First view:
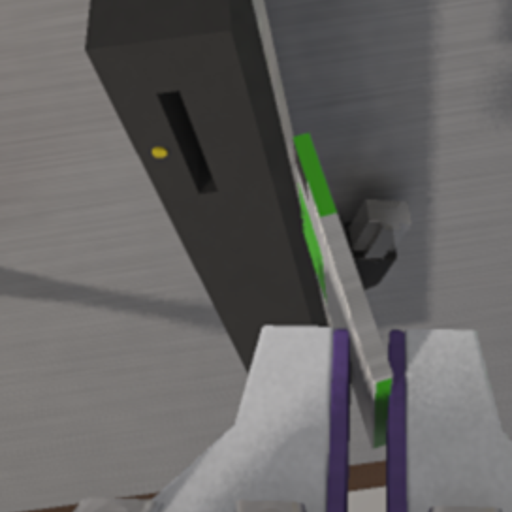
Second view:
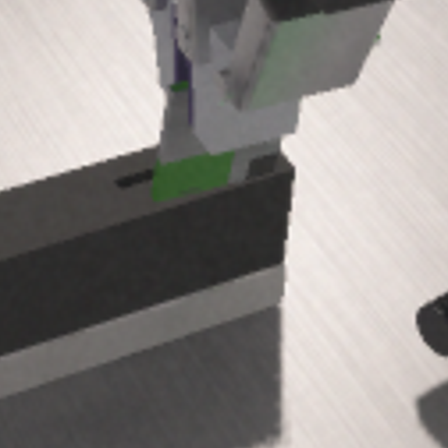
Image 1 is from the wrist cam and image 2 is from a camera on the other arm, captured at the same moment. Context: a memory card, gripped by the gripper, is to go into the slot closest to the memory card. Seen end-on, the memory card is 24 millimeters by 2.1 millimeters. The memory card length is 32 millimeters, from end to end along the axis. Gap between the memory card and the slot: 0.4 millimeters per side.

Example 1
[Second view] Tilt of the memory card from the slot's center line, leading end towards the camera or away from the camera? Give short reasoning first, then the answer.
If it were straight, the memory card would be seen about 46° from end-on
It's seen about 37° from end-on
Its back end leans 46 - 37 = 9° towards the camera, so its leading end points away from the camera
=> away

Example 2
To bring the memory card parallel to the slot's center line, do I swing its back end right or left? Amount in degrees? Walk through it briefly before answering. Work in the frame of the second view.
Leading end at (212, 183)
10 mm back along its center line: (219, 151)
If it were straight, that would be at (215, 144)
The difference has a component of 4.6 px right
At about 5.52 px/mm, that's 4.6 / 5.52 = 0.8 mm
Its back end leans asin(0.8 / 10) = 5° that way, so its leading end points left
=> left, 5 deg

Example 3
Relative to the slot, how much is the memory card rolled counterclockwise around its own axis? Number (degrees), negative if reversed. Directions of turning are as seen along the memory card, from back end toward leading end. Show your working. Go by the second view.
Across its leading end, its midline runs from (152, 199) to (270, 169)
Matched to the slot, that would run from (154, 202) to (269, 166)
So it's rolled about 3° clockwise
=> -3

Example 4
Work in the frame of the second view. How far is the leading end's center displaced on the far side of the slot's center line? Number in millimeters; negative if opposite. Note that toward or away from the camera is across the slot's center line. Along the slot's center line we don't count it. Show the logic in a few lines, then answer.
The second view: leading end at (212, 183), slot at (173, 167)
The first view: leading end at (306, 186), slot at (190, 147)
Let g be the gap along the axis, d the offset away from the second view's camera, and s the offset to the right in the second view
s ≈ 7.6 mm
In the second view it looks -2.8 mm out along the axis: 0.73 g + 0.69 d - 0.01 s = -2.8
In the first view it looks 15.4 mm across the axis (right is positive): -0.97 d + 0.25 s = 15.4
Solving: g = 9.4 mm, d = -13.9 mm
=> -13.9

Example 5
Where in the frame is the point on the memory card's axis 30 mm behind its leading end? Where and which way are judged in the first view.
(376, 399)

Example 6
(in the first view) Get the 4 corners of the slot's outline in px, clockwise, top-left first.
(156, 93), (179, 90), (218, 191), (199, 194)

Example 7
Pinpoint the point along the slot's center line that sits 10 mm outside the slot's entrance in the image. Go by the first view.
(189, 207)

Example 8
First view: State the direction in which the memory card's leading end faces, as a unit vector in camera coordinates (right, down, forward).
[-0.29, -0.77, 0.57]

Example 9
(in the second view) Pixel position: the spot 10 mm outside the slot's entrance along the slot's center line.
(175, 130)

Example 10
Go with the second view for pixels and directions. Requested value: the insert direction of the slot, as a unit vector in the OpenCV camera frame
[0.01, 0.72, 0.69]

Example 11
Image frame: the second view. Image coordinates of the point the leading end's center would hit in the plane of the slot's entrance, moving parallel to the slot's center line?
(210, 218)

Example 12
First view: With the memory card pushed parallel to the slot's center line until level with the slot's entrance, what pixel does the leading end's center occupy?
(300, 131)

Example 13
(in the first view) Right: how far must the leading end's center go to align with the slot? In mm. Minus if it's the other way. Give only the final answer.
-15.6

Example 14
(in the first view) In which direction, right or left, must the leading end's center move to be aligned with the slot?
left

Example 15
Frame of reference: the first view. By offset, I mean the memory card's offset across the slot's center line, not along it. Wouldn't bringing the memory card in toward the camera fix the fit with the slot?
No

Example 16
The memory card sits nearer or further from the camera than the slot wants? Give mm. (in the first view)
Nearer, 2.5 mm.

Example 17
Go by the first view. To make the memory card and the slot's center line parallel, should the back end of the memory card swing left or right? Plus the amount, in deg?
left, 11 deg

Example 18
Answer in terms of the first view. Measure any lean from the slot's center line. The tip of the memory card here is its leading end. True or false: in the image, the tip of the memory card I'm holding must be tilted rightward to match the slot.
True
